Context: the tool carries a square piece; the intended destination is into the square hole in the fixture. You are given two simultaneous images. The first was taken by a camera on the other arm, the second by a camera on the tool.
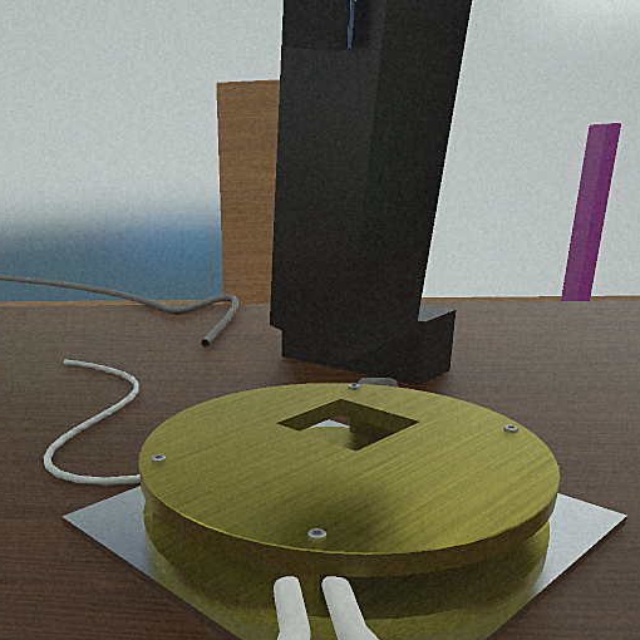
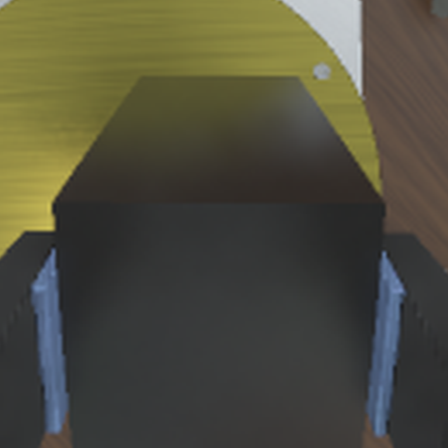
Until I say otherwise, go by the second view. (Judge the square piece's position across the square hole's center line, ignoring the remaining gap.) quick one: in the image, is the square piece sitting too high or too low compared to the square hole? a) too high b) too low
a
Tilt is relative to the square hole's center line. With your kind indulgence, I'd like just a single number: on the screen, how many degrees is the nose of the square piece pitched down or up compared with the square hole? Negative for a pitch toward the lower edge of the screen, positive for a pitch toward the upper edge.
+9°
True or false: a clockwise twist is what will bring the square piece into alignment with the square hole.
False
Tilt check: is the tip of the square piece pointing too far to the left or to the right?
right
